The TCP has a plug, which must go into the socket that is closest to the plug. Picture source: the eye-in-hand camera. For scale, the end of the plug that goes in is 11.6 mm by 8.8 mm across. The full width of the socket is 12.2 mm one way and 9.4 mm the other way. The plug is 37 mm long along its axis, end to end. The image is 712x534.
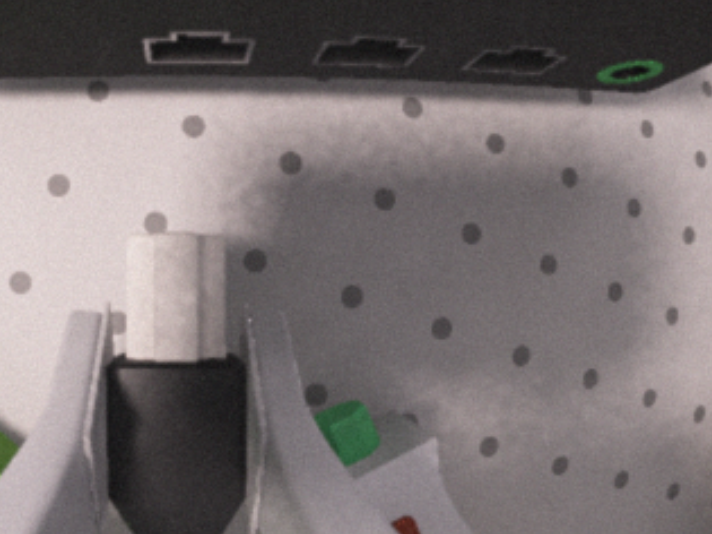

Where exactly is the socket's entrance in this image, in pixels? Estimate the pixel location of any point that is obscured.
(198, 51)
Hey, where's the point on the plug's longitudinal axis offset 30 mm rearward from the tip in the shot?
(177, 474)
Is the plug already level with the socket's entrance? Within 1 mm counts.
no
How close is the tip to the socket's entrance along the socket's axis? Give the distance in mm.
22.8 mm
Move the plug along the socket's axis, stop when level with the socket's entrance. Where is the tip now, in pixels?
(176, 61)
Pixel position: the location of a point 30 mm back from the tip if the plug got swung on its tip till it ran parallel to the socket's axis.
(177, 472)
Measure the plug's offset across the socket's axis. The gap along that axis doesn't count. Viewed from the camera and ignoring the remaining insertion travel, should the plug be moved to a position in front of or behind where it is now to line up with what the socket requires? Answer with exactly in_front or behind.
in_front
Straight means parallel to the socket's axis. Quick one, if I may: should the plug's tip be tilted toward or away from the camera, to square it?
Toward
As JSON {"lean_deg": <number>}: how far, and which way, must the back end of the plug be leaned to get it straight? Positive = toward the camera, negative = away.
{"lean_deg": -2}
